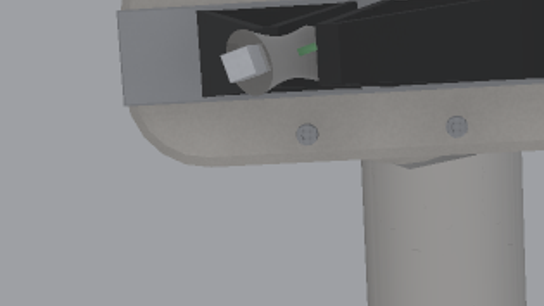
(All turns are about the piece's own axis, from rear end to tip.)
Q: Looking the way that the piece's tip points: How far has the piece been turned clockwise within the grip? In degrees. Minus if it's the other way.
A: 17
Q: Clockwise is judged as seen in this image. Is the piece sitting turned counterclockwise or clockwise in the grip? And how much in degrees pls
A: 17° counterclockwise
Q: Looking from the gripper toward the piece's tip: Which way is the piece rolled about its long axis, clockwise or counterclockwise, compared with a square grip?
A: Clockwise
